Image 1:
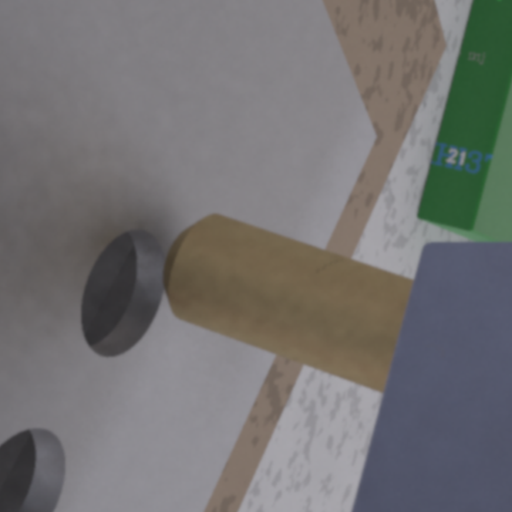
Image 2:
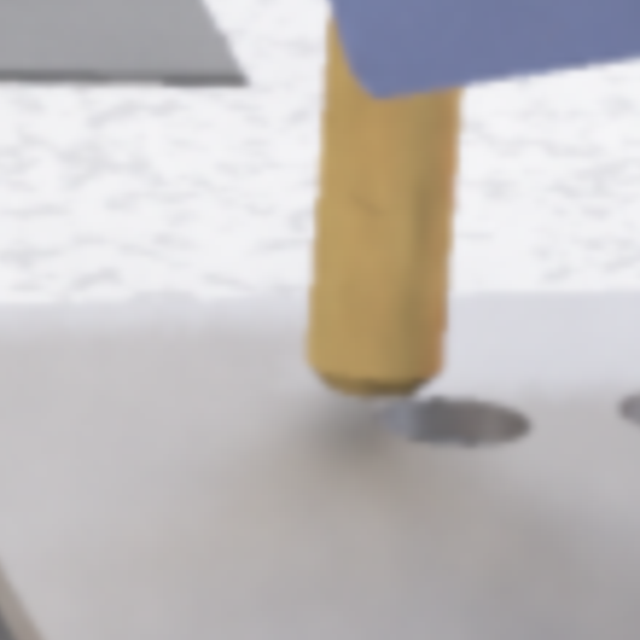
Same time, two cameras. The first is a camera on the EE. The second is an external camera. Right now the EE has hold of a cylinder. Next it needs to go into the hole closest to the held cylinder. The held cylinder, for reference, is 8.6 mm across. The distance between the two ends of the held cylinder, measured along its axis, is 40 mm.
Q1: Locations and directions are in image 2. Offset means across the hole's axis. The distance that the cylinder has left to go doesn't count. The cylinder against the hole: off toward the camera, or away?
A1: away
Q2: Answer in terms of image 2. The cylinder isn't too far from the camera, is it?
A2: Yes, it is.
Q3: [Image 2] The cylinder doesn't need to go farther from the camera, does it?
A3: No, it doesn't.
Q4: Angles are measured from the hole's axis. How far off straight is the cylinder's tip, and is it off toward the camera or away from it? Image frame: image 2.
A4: 6°, toward the camera
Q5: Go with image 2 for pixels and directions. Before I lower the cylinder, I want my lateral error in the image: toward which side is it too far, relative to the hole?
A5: The left.
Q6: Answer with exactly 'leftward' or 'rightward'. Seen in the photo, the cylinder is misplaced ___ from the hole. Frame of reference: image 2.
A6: leftward
